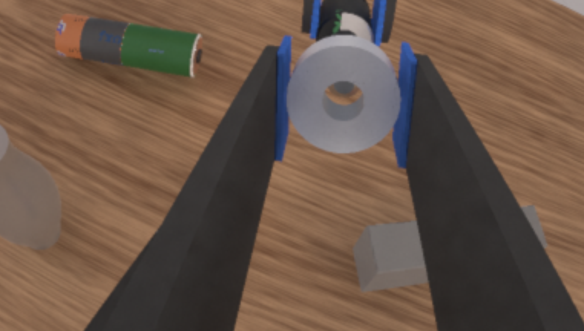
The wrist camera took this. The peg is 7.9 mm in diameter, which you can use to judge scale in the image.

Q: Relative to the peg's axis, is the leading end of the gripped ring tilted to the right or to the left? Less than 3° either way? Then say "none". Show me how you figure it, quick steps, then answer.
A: Leading end at [344, 86]
10 mm back along its center line: [343, 102]
If it were straight, that would be at [343, 105]
The difference has a component of 0.5 px to the left
At about 4.94 px/mm, that's 0.5 / 4.94 = 0.1 mm
Its rear end leans asin(0.1 / 10) = 1° that way, so its leading end points to the right
=> none
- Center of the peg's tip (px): [344, 84]
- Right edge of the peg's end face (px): [354, 84]
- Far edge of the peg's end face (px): [344, 94]
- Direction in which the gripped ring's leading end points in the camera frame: [0.07, -0.37, 0.92]
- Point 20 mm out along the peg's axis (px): [343, 126]
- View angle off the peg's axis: 23°
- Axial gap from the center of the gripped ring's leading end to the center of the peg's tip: 1.0 mm
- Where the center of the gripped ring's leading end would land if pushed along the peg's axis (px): [344, 84]
